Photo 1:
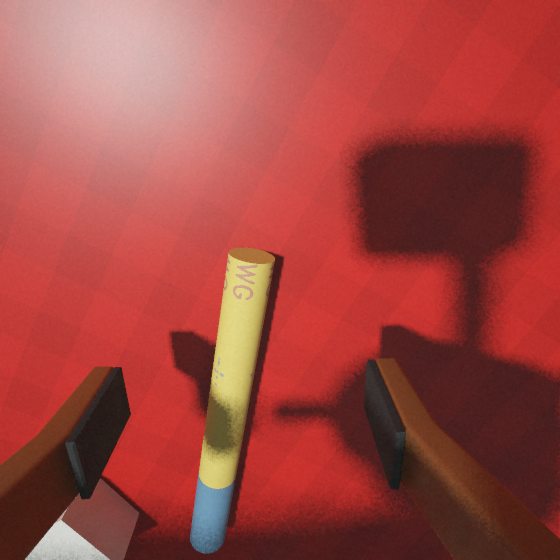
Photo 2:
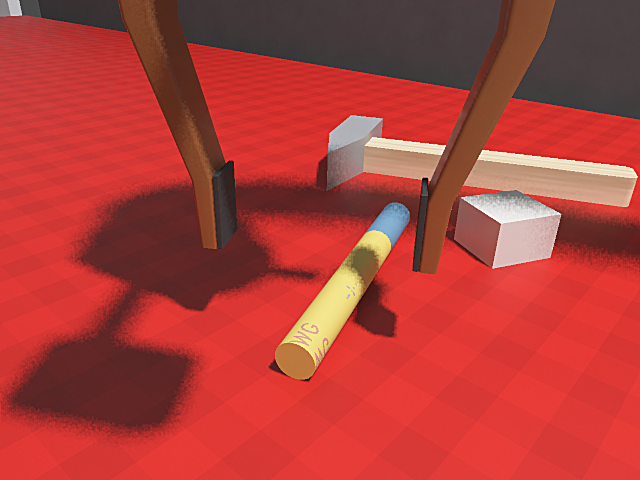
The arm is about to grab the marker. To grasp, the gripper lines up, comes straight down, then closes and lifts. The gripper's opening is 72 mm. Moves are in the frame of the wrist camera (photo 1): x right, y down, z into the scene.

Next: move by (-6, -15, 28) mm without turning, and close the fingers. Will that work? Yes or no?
Yes

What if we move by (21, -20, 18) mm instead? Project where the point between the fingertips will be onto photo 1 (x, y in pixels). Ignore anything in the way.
(310, 316)
